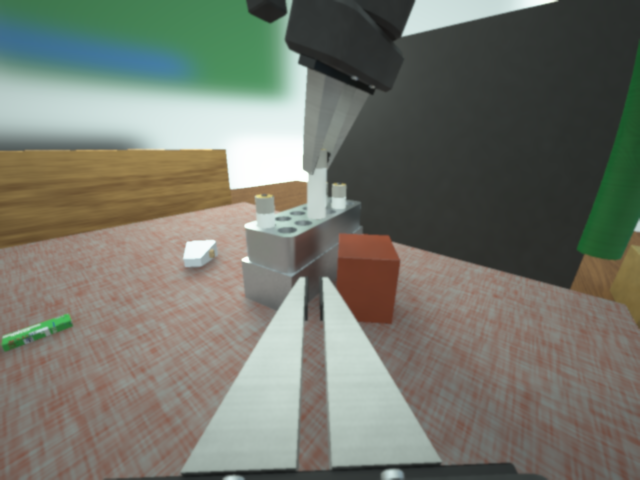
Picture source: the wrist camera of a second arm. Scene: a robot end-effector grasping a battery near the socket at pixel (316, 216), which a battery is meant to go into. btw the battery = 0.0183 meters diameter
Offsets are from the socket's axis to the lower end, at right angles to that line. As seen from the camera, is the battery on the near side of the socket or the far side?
near
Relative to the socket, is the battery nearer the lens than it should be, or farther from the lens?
Nearer
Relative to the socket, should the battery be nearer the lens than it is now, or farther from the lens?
Farther
